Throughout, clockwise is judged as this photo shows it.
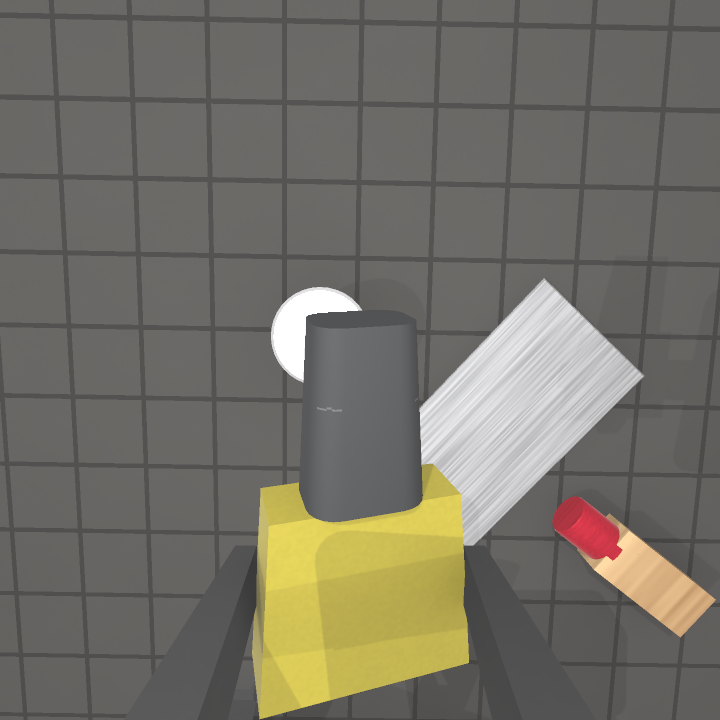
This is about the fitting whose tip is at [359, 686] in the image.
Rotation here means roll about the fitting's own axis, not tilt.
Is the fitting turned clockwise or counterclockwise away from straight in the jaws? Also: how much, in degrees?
Counterclockwise, 17 degrees
